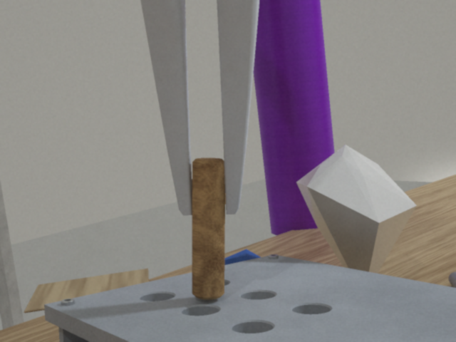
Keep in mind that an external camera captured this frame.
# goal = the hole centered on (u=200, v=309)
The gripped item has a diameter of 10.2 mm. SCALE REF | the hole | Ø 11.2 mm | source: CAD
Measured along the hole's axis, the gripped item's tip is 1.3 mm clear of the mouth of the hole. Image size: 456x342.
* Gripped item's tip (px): (208, 295)
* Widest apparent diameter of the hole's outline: 38 px
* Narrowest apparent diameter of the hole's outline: 10 px
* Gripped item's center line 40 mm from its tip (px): (208, 169)
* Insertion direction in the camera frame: [0.04, 1.00, 0.07]
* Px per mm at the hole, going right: 3.4
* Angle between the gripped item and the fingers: 4°
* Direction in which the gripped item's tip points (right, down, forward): [-0.01, 0.99, 0.11]
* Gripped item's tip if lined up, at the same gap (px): (200, 305)
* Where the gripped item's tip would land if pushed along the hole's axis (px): (208, 299)
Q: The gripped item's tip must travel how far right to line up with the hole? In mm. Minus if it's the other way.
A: -2.6
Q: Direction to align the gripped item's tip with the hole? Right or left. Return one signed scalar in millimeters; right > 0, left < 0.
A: -2.6
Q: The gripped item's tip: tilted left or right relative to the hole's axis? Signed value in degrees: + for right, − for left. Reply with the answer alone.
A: -3
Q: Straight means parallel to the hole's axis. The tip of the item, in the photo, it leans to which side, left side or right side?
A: left
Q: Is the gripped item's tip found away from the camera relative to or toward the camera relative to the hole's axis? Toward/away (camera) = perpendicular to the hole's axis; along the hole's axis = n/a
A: Away
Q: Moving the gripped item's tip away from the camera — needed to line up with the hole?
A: No
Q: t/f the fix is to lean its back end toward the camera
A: false
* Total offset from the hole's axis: 11.0 mm
